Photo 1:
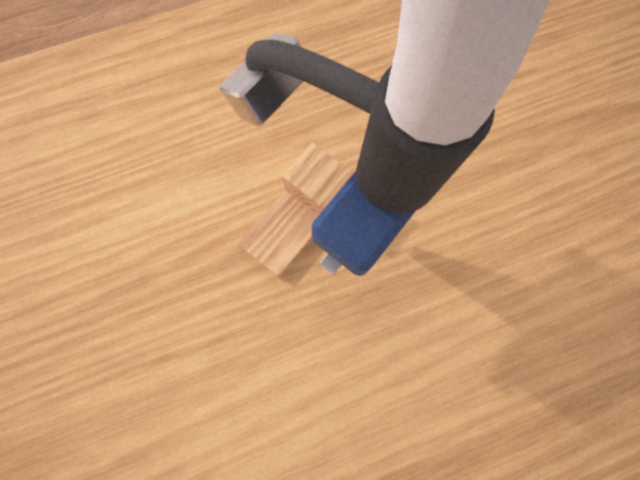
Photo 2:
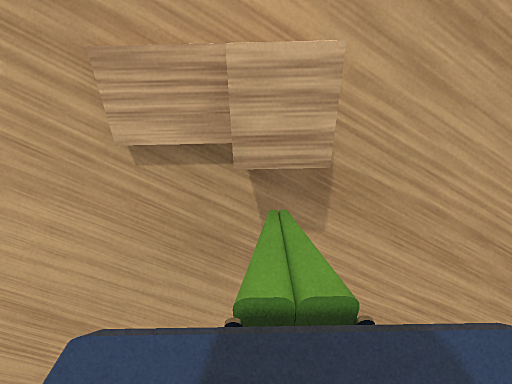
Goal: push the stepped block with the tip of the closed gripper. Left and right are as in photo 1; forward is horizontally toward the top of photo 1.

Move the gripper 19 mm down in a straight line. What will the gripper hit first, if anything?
Nothing
